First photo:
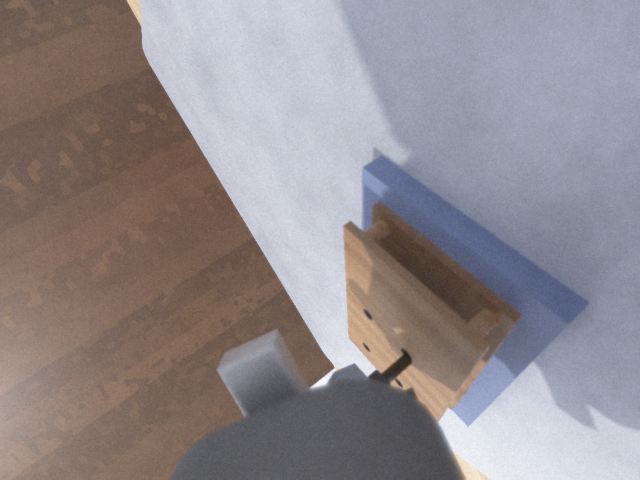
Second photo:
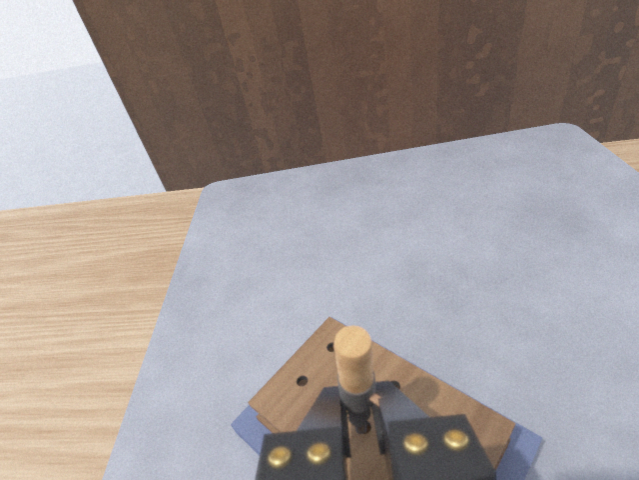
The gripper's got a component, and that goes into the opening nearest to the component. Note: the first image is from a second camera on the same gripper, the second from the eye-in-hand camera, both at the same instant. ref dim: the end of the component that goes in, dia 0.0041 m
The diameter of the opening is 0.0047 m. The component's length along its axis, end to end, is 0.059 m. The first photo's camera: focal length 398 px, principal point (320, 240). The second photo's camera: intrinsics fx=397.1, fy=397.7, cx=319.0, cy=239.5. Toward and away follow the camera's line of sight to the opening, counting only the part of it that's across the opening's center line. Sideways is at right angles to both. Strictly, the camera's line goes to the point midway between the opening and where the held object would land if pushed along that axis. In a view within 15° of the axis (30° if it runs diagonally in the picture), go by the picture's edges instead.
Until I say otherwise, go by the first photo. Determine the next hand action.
Swing the component's rear end 5° away from the camera, pivoting on its tip. Move the component 1 mm up in the image. Then slide it straight in.
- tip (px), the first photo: (408, 358)
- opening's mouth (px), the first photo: (406, 354)
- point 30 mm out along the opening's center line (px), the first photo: (338, 412)
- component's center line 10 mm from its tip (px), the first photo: (387, 376)
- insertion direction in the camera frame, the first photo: [0.79, -0.53, 0.32]
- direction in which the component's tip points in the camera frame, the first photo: [0.78, -0.48, 0.40]
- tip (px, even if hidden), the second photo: (361, 429)
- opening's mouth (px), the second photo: (364, 426)
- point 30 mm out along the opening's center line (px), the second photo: (355, 382)
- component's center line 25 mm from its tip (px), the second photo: (358, 398)
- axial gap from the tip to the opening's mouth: 0 mm
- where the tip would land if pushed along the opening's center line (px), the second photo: (361, 429)
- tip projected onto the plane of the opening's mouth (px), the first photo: (408, 357)
